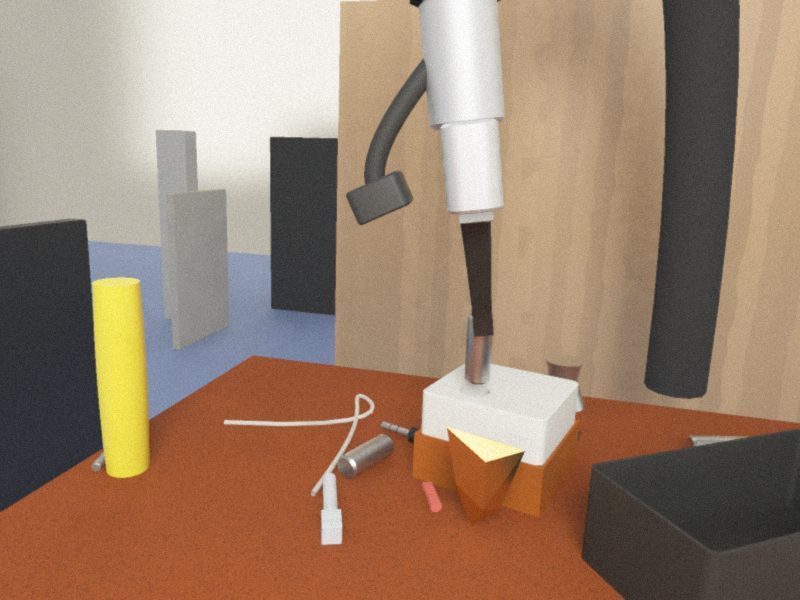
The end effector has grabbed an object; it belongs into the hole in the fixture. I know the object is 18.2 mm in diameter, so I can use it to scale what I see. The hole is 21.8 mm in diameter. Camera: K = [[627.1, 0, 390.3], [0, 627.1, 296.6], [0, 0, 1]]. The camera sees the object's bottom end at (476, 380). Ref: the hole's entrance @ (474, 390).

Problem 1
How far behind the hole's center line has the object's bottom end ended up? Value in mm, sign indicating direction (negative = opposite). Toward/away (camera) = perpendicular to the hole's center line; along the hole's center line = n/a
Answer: -1.9

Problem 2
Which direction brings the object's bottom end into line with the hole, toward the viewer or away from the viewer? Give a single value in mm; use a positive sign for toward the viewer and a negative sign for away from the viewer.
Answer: -1.9
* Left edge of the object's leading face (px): (466, 380)
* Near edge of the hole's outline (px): (474, 396)
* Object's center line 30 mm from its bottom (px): (479, 340)
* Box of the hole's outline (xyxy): [459, 385, 489, 396]
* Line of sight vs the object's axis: 70 degrees
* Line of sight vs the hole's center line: 69 degrees
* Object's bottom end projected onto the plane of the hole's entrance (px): (476, 392)
